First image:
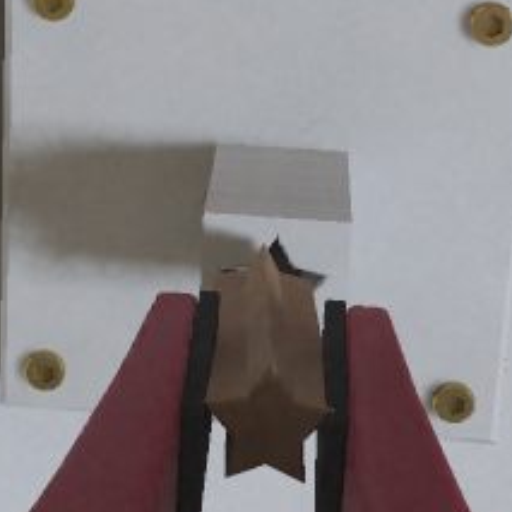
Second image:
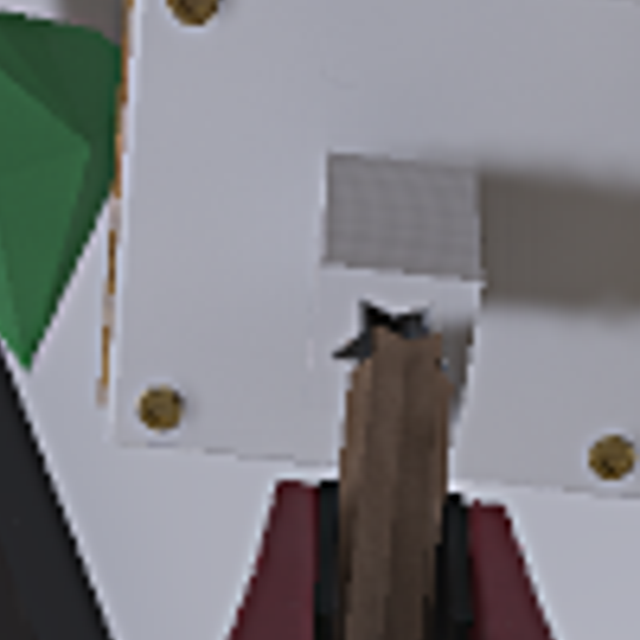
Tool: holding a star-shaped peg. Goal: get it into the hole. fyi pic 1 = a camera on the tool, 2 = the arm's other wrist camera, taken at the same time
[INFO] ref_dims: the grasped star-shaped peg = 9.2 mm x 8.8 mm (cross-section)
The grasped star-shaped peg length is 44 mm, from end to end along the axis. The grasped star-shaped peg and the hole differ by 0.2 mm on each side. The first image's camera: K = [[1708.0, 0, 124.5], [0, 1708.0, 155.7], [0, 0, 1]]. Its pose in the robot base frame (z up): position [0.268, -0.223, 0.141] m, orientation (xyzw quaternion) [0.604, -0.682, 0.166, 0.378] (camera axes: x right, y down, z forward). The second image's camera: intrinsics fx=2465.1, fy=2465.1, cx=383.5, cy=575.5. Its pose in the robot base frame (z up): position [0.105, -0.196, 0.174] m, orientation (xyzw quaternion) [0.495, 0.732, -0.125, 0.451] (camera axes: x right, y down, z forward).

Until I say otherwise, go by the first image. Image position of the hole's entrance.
[273, 289]
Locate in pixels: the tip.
[261, 292]
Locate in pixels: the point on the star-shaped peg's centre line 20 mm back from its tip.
[263, 344]
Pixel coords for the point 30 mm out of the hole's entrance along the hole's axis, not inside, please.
[264, 426]
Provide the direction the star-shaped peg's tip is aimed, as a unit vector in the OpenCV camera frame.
[0.07, -0.14, 0.99]
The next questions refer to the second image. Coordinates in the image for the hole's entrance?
[391, 347]
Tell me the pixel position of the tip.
[403, 362]
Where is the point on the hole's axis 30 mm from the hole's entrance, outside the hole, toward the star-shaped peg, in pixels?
[389, 531]
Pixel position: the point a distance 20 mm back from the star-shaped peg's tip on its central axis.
[390, 511]
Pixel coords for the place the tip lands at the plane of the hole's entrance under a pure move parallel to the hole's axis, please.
[403, 352]
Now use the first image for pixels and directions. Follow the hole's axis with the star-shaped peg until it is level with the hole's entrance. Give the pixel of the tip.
[261, 285]
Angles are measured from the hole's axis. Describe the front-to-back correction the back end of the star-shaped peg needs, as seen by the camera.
Leaning away from the camera
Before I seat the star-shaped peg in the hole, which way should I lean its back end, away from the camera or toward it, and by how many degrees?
Away from the camera, by 9 degrees.
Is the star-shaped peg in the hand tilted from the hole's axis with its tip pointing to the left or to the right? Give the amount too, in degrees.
2° left
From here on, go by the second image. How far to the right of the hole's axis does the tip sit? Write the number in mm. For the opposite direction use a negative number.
+1.1
